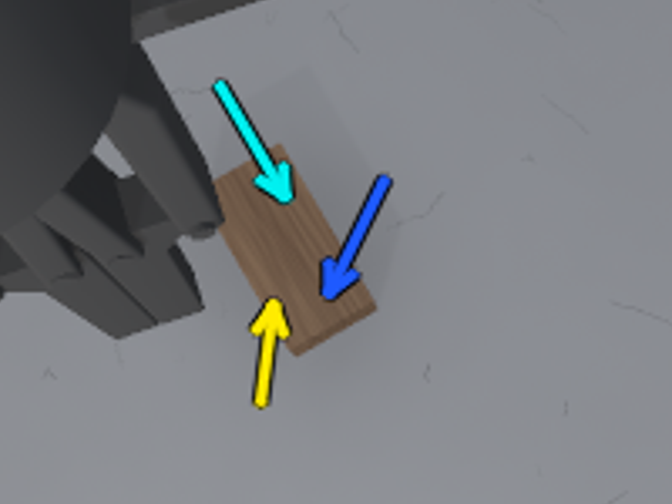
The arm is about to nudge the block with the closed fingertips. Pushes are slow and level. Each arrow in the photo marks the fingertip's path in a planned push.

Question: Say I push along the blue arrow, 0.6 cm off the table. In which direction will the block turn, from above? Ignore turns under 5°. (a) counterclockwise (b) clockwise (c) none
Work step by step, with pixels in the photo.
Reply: The push goes from (384, 180) to (329, 292).
In the photo, it goes mostly down.
The center of mass is at (288, 251).
The push's line passes right of the center of mass.
Pushing down, right of the center of mass, turns it clockwise.
Answer: b
